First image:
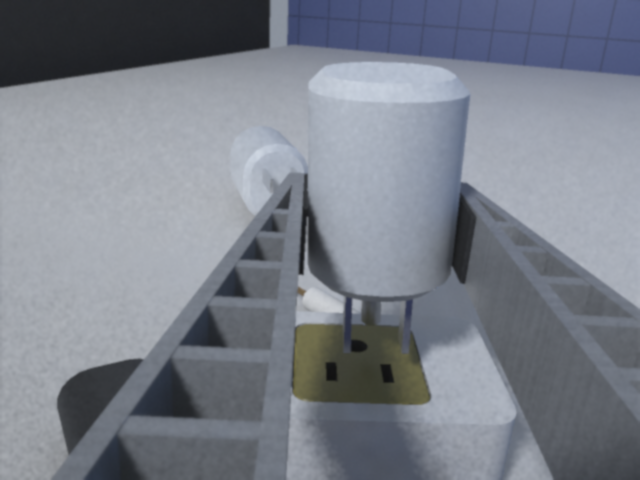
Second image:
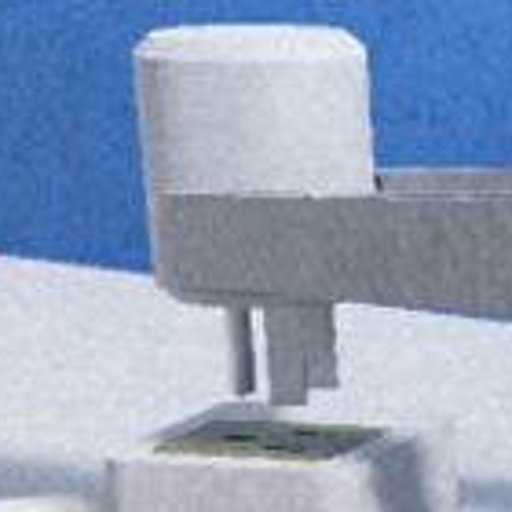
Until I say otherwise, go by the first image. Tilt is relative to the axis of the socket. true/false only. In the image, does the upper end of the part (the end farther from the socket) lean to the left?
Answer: true
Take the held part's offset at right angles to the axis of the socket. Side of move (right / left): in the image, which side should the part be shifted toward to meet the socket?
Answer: Left
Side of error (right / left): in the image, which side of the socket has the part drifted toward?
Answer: Right
